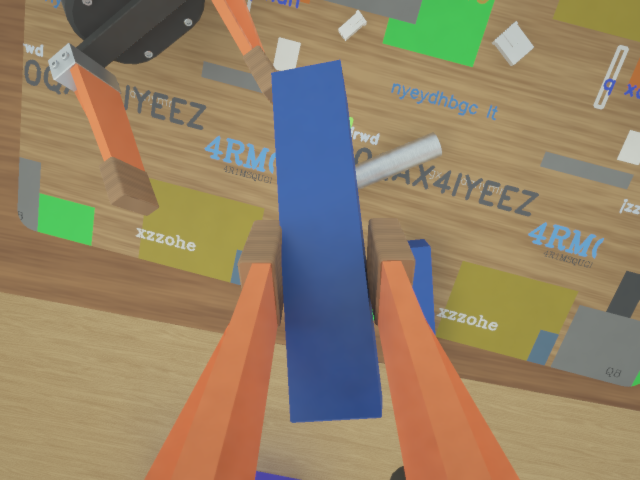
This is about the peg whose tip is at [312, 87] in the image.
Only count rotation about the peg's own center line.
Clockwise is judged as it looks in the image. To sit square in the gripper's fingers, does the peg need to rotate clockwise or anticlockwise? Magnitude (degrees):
8.9 degrees clockwise

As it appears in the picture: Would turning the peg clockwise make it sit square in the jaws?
yes

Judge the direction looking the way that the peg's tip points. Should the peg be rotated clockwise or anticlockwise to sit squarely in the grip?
clockwise

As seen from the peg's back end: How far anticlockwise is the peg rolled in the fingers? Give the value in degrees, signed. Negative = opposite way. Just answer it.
8.9
